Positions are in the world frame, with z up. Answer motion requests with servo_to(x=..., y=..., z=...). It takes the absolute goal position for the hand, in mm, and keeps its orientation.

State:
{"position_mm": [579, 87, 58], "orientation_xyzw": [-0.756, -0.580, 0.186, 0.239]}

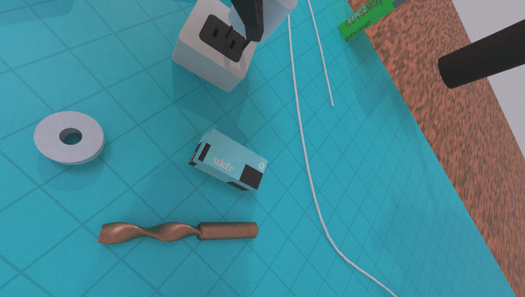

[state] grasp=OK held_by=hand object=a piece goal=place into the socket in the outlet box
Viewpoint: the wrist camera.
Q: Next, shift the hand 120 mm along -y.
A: servo_to(x=579, y=-33, z=58)
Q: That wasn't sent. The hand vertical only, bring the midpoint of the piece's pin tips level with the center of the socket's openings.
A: servo_to(x=579, y=87, z=54)
